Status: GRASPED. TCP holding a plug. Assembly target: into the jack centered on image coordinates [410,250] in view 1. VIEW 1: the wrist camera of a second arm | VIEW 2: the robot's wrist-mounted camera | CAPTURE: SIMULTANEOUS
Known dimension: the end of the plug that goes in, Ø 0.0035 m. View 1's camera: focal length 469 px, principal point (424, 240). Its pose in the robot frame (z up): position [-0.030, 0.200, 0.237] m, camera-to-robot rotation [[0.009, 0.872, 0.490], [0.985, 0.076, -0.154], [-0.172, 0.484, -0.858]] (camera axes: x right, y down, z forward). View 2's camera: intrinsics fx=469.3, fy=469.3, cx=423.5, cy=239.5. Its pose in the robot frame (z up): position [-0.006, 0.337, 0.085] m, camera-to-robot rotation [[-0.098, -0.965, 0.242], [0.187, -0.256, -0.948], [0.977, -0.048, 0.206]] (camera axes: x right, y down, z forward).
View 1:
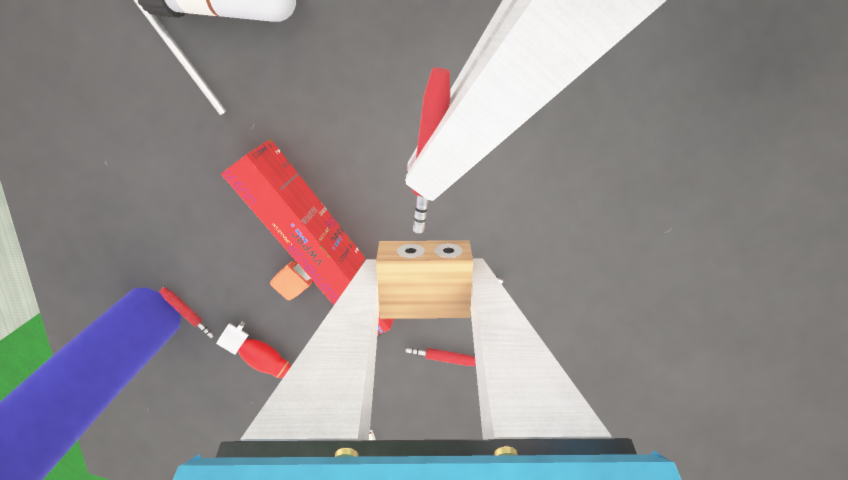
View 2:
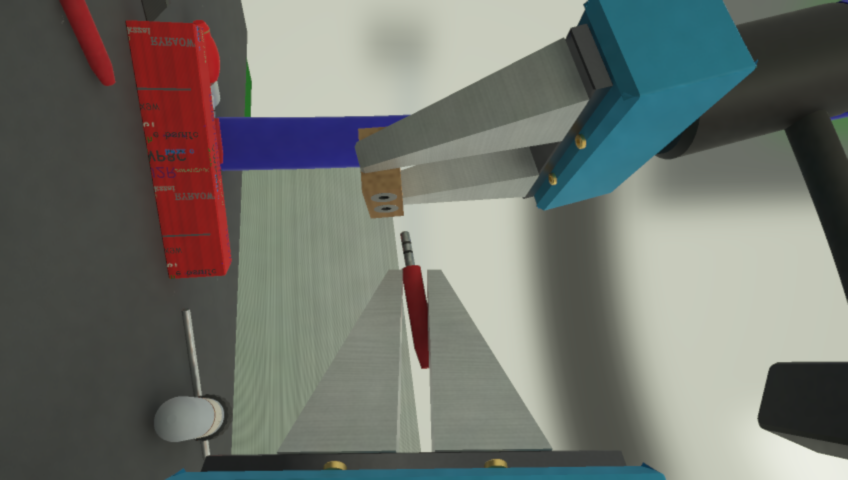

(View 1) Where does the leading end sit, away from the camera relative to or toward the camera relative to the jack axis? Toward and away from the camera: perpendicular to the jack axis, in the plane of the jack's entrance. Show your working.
View 1: leading end at (418, 231), jack at (410, 250)
View 2: leading end at (404, 232), jack at (386, 208)
Let g be the gap along the axis, d the offset away from view 1's camera, and s the offset to the right in view 1
s ≈ 2.5 mm
In view 1 it looks 5.9 mm out along the axis: 0.87 g + 0.5 d = 5.9
In view 2 it looks 5.9 mm across the axis (right is positive): -1.0 d - 0.07 s = 5.9
Solving: g = 10.3 mm, d = -6.1 mm
So: toward
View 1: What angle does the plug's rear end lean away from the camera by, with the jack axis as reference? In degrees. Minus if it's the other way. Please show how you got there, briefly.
If it were straight, the plug would be seen about 62° from end-on
It's seen about 58° from end-on
Its rear end leans 62 - 58 = 4° toward the camera, so its leading end points away from the camera
So: -4
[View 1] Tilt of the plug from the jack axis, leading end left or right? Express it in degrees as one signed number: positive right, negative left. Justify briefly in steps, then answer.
Leading end at (418, 231)
30 mm back along its center line: (431, 139)
If it were straight, that would be at (416, 135)
The difference has a component of 14.1 px right
At about 3.65 px/mm, that's 14.1 / 3.65 = 3.9 mm
Its rear end leans asin(3.9 / 30) = 7° that way, so its leading end points left
So: -7
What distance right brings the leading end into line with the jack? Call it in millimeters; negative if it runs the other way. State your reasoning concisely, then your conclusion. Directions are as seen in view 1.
Leading end at (418, 231), jack at (410, 250)
Gap along the axis ≈ 10.4 mm
Pushed straight in, it lands at (418, 260)
Its miss has a component of 7.8 px right
Scale that way ≈ 3.09 px/mm
Offset = 7.8 / 3.09 = 2.5 mm
So: -2.5
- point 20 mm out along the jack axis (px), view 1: (409, 194)
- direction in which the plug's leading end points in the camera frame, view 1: [-0.12, 0.83, 0.55]
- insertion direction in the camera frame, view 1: [0.01, 0.88, 0.48]
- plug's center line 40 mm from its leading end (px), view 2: (423, 342)
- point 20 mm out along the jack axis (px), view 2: (390, 261)
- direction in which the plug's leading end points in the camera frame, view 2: [-0.17, -0.91, 0.37]
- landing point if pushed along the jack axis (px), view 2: (402, 205)
